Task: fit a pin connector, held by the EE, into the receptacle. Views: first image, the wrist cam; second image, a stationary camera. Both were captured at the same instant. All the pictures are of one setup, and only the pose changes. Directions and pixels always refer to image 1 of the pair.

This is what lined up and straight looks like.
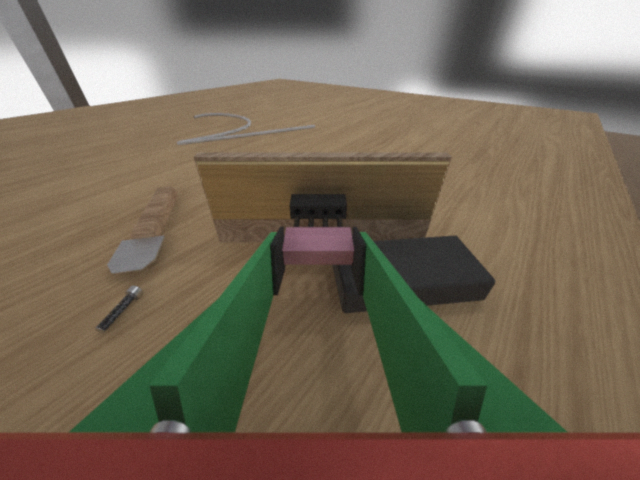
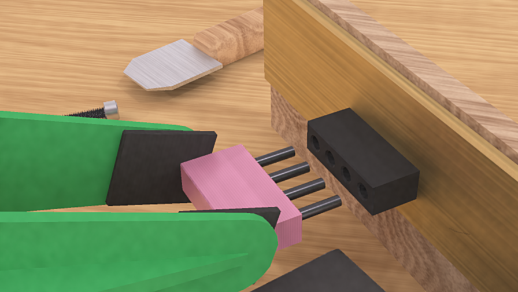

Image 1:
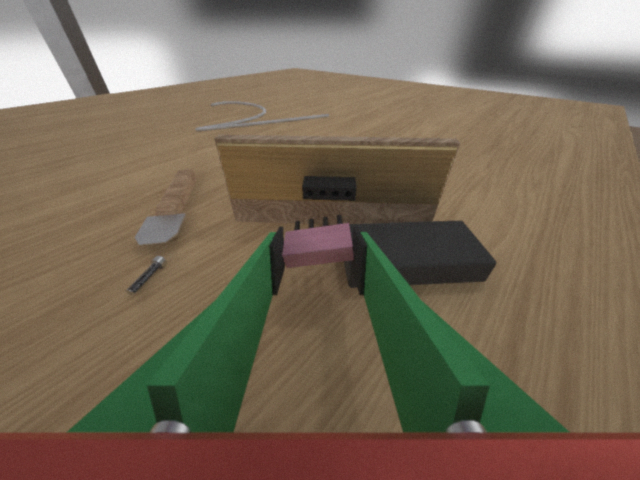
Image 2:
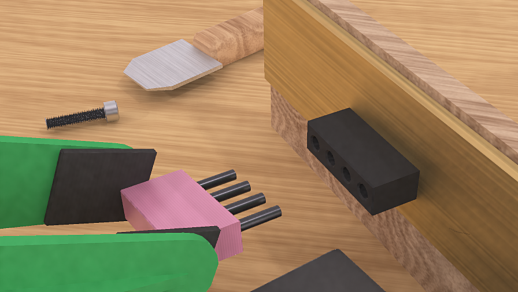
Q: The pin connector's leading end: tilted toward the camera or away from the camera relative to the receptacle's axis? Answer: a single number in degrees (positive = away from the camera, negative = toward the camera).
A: 2
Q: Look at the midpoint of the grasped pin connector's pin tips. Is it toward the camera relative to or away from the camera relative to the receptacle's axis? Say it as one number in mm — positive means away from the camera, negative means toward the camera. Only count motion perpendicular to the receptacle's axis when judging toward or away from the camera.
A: 4.1
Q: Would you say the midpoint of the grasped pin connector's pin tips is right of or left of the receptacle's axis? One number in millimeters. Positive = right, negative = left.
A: -5.4
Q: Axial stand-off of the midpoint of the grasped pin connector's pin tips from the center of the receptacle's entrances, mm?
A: 22.2 mm
